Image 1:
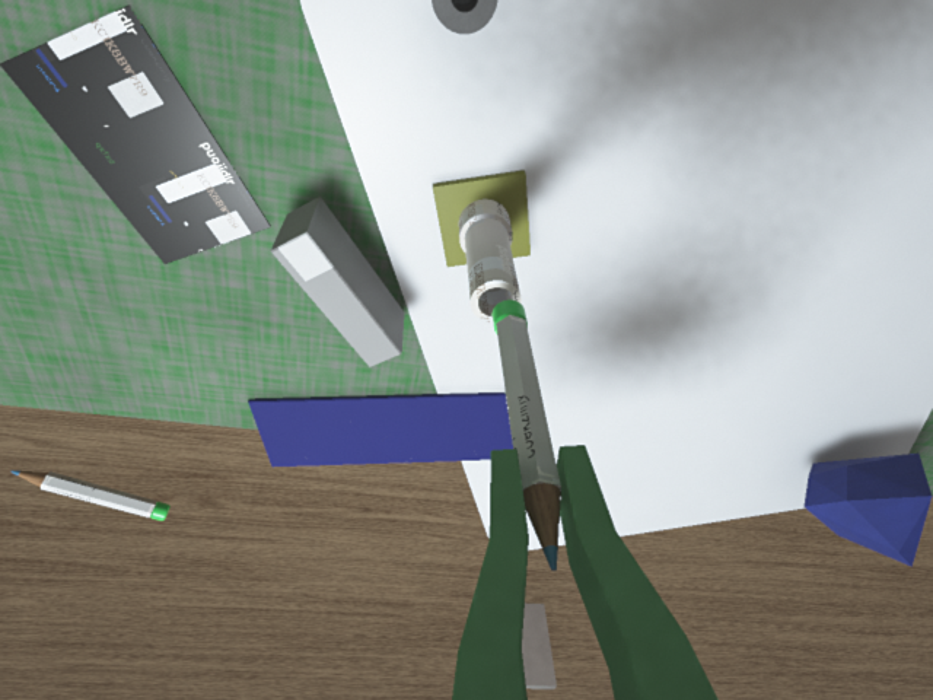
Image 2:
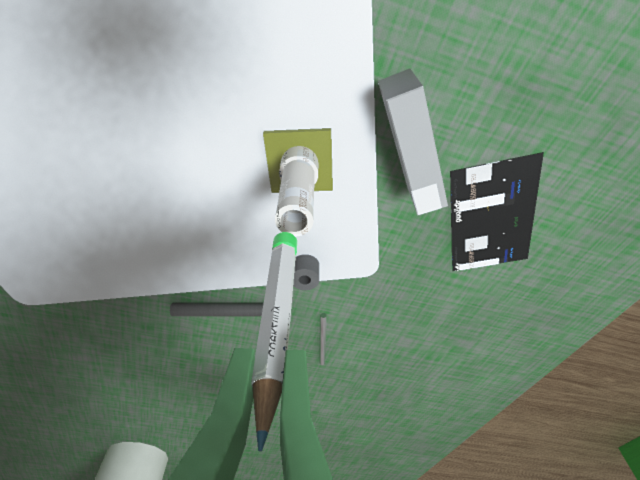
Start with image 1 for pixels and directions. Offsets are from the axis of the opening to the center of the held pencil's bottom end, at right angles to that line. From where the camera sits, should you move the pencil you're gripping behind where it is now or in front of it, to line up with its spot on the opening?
Behind
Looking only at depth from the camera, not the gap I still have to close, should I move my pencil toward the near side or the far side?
Toward the far side.
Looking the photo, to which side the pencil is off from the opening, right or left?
Right
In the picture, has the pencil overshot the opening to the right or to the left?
It has overshot to the right.
